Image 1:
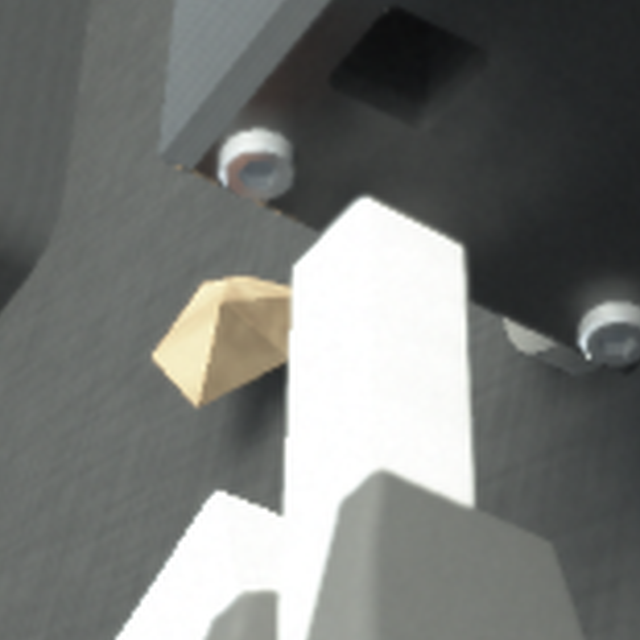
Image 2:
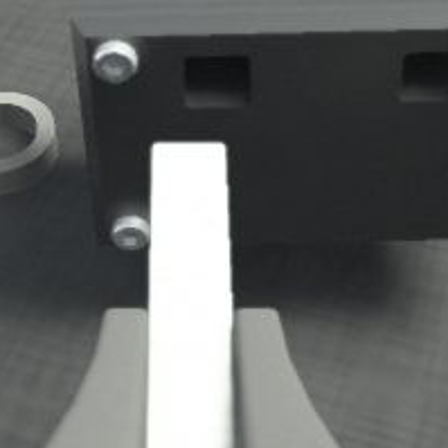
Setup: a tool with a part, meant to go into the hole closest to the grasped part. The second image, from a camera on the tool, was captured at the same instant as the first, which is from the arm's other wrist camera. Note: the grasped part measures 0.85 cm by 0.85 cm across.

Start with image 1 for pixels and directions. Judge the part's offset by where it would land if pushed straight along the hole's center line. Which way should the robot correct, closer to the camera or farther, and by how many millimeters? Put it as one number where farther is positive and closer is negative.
-3.1 mm
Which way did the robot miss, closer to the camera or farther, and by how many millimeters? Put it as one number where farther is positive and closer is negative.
+3.1 mm
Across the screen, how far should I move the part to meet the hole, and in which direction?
2.1 mm to the right
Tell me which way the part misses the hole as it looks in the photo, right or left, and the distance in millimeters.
Left, 2.1 millimeters
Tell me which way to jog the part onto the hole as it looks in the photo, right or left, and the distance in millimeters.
Right, 2.1 millimeters
